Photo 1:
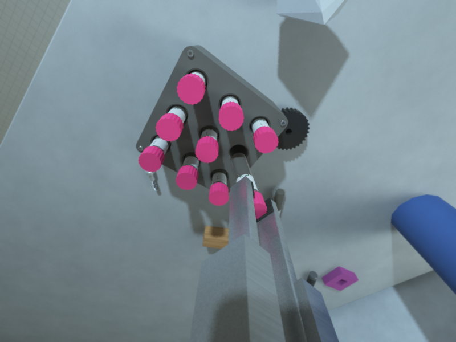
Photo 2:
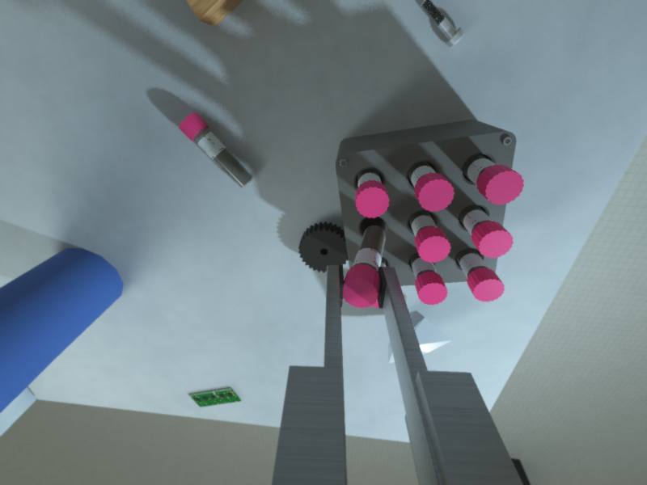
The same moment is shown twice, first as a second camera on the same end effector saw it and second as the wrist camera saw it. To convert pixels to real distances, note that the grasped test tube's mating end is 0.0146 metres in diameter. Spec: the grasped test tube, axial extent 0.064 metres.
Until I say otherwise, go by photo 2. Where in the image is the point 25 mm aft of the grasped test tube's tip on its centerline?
[370, 253]

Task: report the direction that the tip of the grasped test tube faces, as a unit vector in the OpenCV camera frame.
[0.27, -0.47, 0.84]

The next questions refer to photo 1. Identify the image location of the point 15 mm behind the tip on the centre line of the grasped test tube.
[241, 168]

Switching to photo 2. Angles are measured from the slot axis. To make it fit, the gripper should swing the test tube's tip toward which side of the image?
Left

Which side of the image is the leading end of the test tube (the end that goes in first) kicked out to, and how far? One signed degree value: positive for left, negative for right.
-10°

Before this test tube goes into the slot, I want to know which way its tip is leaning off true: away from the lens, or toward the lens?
Away from the lens

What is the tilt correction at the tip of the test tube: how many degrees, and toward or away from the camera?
2° toward the camera

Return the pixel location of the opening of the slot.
[372, 227]

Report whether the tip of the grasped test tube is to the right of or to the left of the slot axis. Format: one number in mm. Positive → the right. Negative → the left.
1

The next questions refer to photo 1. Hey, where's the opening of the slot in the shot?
[238, 153]

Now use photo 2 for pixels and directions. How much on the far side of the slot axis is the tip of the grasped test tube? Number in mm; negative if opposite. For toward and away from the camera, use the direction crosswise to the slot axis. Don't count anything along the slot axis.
0

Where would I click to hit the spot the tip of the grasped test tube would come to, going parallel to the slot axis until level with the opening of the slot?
[374, 227]

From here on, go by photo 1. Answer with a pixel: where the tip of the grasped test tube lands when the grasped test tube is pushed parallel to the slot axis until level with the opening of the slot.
[237, 153]

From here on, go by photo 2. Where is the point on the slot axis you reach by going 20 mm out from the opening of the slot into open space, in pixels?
[374, 241]

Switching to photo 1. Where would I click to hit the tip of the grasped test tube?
[237, 158]

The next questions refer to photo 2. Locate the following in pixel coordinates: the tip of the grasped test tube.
[375, 234]

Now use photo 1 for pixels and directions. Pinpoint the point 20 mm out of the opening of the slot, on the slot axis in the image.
[239, 163]

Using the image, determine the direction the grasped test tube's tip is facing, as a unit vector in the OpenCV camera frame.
[-0.15, -0.64, 0.76]

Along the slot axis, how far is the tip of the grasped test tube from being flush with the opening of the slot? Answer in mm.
11 mm
